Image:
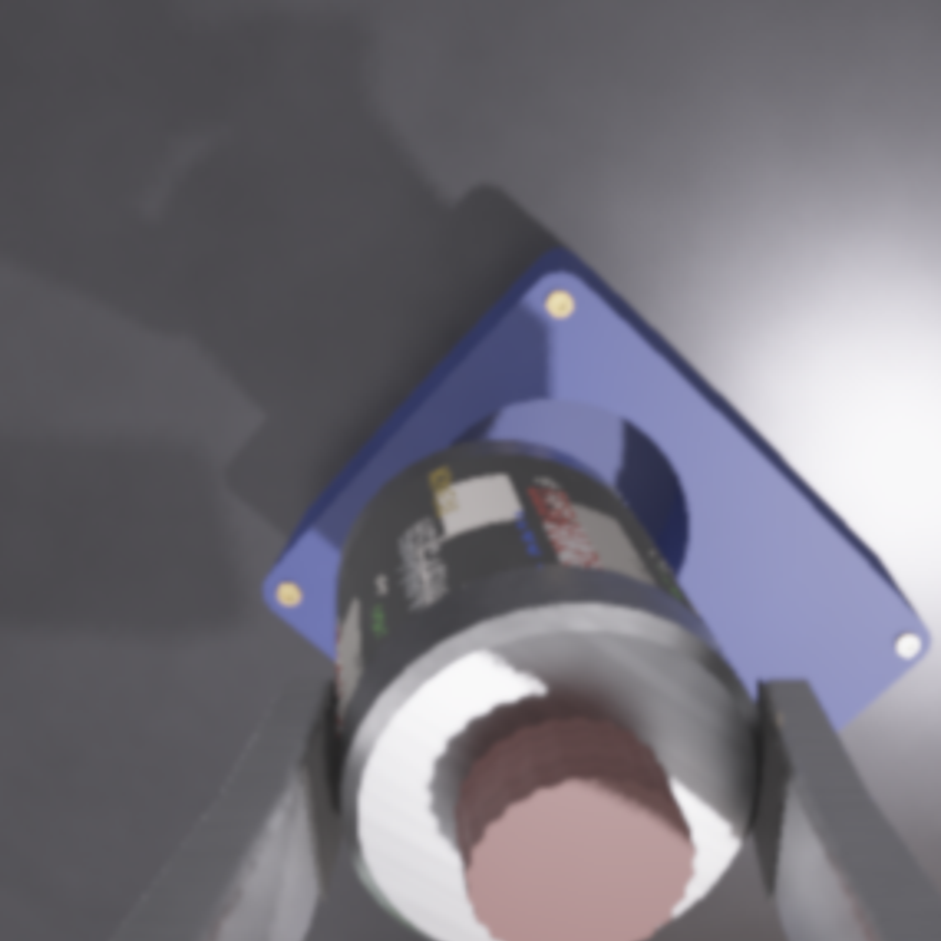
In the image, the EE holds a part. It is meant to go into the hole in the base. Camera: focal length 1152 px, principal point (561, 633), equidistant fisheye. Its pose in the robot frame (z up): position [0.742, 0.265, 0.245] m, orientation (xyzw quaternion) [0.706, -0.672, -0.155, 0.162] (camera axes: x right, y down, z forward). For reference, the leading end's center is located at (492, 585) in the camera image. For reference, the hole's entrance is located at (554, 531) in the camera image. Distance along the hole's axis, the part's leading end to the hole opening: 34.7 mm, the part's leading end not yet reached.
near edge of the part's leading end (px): (501, 447)
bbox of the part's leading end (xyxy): [347, 447, 631, 709]
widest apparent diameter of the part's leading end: 287 px
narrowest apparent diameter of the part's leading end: 258 px
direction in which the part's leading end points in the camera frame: [-0.18, -0.45, 0.87]
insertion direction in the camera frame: [0.00, -0.44, 0.90]
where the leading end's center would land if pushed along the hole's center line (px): (502, 512)
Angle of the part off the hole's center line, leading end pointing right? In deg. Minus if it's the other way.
-11
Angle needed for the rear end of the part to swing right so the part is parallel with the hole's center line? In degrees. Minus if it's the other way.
-11
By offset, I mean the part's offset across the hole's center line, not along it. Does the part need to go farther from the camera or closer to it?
Farther from the camera, by 3.1 mm.
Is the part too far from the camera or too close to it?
Too close to the camera, by 3.1 mm.
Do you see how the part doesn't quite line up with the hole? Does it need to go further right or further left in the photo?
It needs to go further right.
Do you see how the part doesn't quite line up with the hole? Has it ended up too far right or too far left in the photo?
It's ended up too far left.
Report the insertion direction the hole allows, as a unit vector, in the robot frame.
[0.00, 0.00, -1.00]
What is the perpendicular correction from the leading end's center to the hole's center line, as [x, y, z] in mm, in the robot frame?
[-3.4, -10.1, 0.0]
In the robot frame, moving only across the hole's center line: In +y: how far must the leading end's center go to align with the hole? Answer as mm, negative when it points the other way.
-10.1
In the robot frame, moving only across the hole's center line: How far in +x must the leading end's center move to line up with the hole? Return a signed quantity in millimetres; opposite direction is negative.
-3.4
